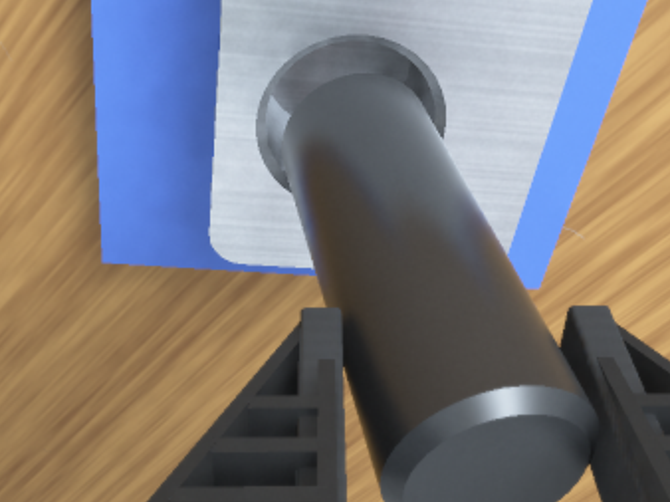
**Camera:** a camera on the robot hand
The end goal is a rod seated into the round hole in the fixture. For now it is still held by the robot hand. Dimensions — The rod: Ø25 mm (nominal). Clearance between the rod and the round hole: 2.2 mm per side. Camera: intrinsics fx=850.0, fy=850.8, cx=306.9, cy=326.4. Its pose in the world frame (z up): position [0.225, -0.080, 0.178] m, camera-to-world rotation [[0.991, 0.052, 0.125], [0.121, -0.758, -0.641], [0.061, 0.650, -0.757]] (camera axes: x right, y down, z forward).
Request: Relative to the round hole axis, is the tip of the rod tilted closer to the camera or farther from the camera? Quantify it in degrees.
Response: Closer, 4°
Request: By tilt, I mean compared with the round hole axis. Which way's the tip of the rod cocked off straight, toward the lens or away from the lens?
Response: Toward
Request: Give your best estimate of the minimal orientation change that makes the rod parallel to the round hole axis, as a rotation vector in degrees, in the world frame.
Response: [-2, -7, 0]
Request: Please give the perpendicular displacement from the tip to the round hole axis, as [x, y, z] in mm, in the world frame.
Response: [0.0, 0.0, 0.0]
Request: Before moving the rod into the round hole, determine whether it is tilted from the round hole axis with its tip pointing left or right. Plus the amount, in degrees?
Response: Left, 6°
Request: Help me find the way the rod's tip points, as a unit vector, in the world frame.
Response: [-0.12, 0.03, -0.99]
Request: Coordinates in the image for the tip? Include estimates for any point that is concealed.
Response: [352, 136]
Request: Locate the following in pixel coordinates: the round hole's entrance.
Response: [351, 128]
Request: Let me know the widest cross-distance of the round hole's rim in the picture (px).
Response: 172 px
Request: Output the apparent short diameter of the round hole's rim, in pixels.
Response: 154 px
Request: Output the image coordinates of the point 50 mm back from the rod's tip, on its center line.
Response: [439, 342]
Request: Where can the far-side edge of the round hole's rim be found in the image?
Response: [366, 199]
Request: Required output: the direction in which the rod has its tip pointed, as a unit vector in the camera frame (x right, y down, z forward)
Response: [-0.18, -0.68, 0.71]
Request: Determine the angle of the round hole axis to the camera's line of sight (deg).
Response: 28°
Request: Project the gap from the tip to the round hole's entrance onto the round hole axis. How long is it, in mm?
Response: 3 mm
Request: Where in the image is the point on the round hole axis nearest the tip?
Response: [353, 136]
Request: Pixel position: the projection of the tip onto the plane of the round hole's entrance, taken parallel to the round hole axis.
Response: [351, 128]
